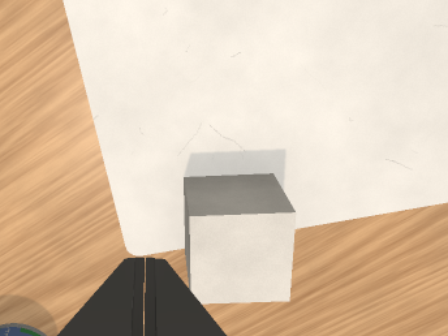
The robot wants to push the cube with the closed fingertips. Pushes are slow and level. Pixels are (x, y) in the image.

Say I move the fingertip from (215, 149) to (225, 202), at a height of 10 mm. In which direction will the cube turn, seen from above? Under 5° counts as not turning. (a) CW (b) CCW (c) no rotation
c
